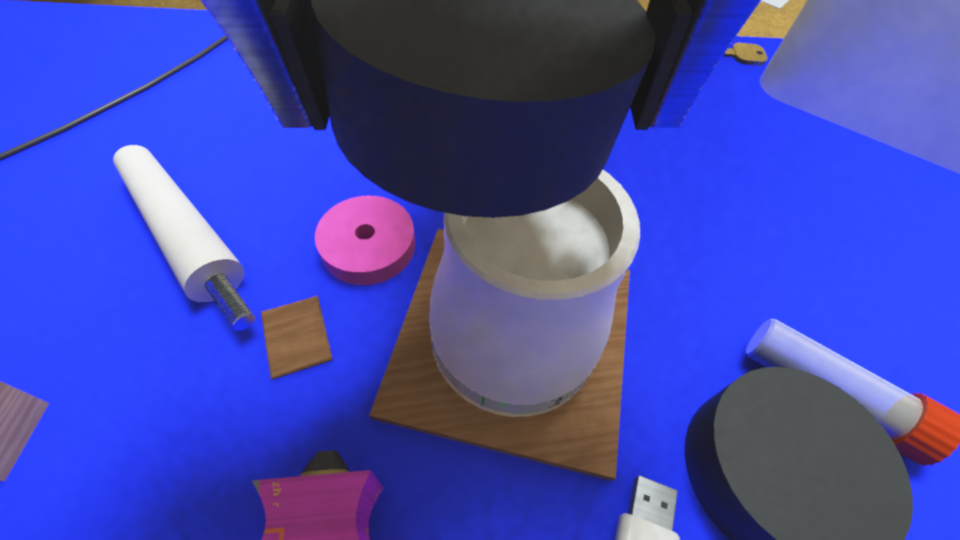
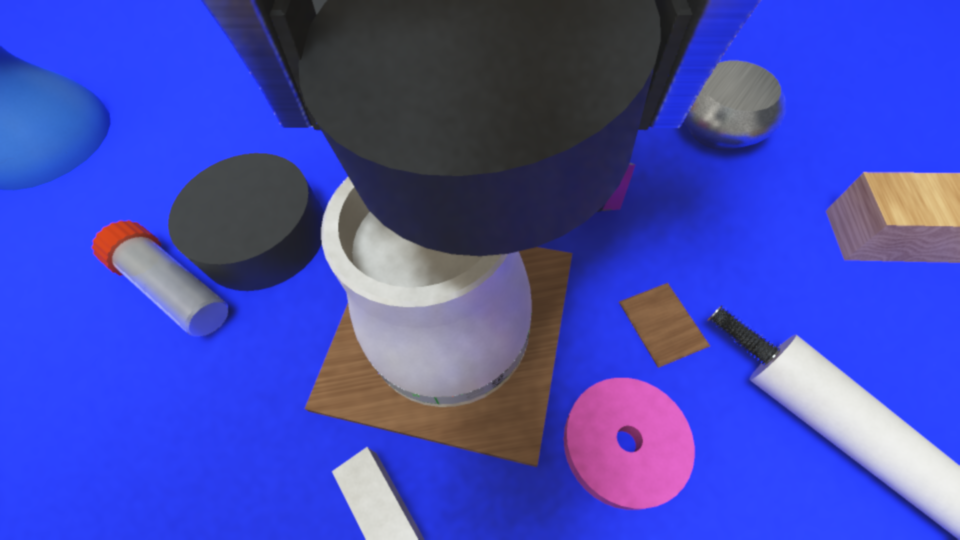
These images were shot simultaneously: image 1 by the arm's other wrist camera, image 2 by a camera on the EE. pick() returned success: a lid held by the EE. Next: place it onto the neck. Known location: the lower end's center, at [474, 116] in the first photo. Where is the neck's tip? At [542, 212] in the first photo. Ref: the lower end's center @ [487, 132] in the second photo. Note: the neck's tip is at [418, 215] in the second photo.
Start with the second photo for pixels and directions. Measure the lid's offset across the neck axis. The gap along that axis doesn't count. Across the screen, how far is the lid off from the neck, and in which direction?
17.2 mm to the right
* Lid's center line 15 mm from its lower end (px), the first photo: [483, 41]
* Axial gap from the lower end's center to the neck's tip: 26.9 mm
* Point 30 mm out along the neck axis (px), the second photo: [393, 120]
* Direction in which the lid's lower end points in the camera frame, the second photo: [0.12, 0.44, 0.89]
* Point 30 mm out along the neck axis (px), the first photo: [566, 109]
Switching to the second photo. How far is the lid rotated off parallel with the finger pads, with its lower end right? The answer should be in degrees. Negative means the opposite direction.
+7
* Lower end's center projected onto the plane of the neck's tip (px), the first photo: [470, 208]
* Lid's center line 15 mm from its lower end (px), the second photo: [477, 67]
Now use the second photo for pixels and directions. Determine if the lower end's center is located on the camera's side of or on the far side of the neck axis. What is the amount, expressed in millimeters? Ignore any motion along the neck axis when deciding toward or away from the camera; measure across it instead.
3.3 mm to the camera's side
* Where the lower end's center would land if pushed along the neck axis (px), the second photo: [491, 215]
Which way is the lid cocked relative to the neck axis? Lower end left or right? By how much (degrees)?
4° right
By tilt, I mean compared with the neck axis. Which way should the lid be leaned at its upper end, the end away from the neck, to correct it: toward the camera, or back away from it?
Back away from it
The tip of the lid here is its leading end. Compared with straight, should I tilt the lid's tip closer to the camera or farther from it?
Closer to the camera.
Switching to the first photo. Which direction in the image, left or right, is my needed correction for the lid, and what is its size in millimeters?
Right, 17.5 mm
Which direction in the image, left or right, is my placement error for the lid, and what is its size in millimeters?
Left, 17.5 mm
